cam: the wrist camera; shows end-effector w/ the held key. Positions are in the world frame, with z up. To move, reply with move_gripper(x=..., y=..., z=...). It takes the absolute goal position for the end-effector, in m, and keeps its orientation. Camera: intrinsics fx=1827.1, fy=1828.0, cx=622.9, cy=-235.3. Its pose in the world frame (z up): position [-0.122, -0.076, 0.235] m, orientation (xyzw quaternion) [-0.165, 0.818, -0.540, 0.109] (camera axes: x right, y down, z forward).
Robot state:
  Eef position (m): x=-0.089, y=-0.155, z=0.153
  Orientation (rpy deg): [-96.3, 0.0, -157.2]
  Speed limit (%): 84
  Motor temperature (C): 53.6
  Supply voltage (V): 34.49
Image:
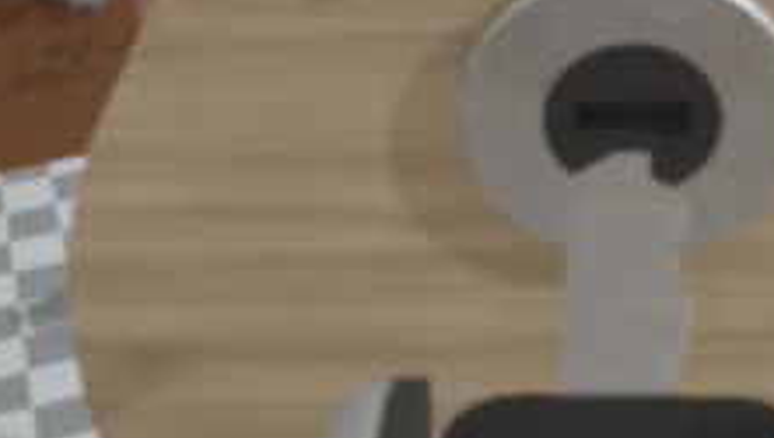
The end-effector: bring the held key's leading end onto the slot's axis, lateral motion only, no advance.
move_gripper(x=-0.089, y=-0.155, z=0.151)
